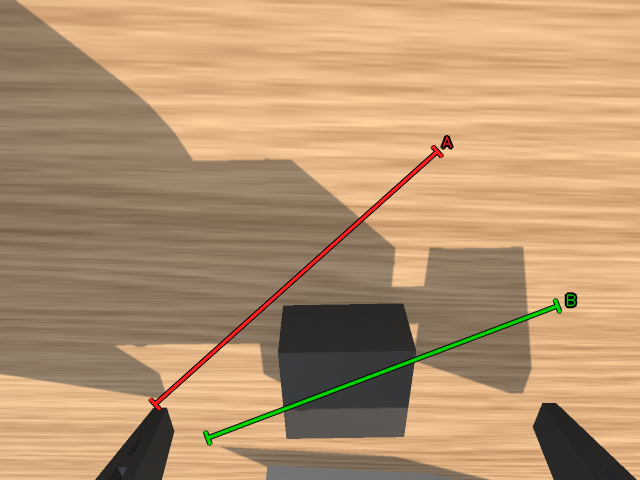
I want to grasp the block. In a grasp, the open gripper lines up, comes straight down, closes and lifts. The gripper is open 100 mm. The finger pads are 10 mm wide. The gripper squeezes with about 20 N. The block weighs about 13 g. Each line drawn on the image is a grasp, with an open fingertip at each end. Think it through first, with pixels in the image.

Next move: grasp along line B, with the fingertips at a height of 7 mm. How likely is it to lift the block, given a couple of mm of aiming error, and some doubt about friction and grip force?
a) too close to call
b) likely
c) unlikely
Open fingertips: (207, 438) and (557, 305)
Way in: clear.
The fingers overlap it by 9 mm from their tips.
Width at the pads: 36 mm
Once gripped, the pads press on it about 10° from head-on.
Weight: about 13 g
Center of mass: (344, 371), 7 mm horizontally from the middle of where it's gripped
The pads can hold that.
Answer: b
